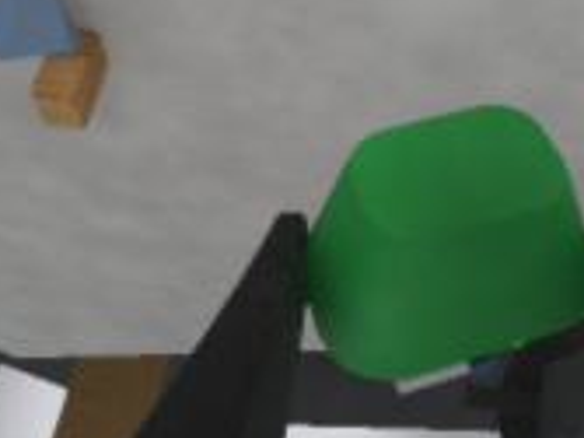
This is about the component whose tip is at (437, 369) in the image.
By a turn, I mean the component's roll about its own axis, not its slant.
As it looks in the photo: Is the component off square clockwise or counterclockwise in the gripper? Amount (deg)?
Counterclockwise, 19°
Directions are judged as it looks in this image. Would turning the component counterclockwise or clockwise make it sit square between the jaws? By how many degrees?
Clockwise, 19°
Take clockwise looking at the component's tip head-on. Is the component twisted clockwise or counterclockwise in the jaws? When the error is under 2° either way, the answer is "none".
Clockwise
